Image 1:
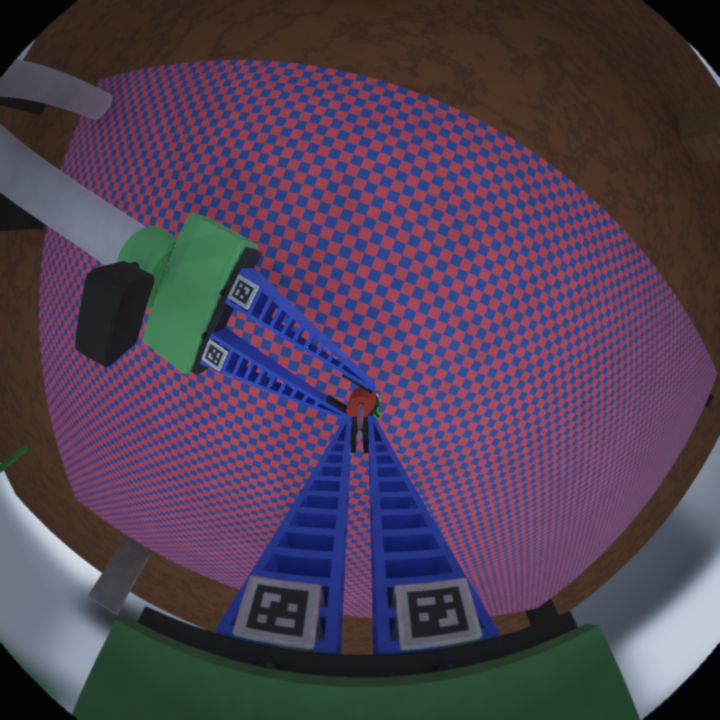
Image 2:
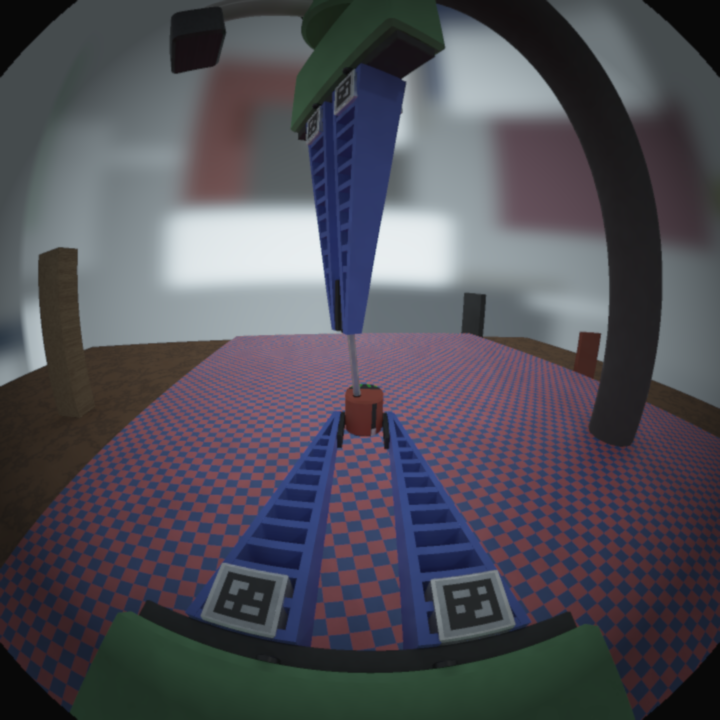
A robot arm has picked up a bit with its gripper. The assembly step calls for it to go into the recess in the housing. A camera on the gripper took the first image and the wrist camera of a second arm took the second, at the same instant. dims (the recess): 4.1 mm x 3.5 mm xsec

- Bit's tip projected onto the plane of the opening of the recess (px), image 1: [360, 405]
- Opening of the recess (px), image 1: [360, 405]
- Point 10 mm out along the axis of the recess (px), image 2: [357, 376]
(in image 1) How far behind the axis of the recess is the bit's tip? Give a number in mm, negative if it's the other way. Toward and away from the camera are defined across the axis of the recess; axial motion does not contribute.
0
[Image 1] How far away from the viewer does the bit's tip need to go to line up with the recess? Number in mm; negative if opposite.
0
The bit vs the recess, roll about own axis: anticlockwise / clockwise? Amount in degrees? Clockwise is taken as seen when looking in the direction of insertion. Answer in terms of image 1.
Unclear from this view: somewhere between 9 degrees clockwise and 33 degrees anticlockwise. A closer look or another angle would help.
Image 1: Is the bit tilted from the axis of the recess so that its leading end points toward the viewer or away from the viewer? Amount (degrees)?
Away, 5 degrees
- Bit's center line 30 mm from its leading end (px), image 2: [351, 335]
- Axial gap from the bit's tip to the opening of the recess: 0 mm
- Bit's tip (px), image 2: [357, 394]
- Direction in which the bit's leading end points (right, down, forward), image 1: [0.02, -0.18, 0.98]
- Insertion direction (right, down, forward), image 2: [-0.01, 0.94, 0.34]
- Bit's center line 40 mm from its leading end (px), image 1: [359, 432]
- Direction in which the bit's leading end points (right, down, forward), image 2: [0.09, 0.94, 0.33]
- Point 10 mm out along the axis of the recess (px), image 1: [359, 412]
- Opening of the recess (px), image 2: [356, 395]
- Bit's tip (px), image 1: [360, 405]
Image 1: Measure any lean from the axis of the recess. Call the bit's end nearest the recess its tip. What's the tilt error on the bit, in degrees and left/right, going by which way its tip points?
2° left
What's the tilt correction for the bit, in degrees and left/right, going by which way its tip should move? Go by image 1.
2° right
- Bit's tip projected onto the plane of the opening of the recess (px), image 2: [357, 395]
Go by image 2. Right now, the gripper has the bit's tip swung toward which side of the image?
Right
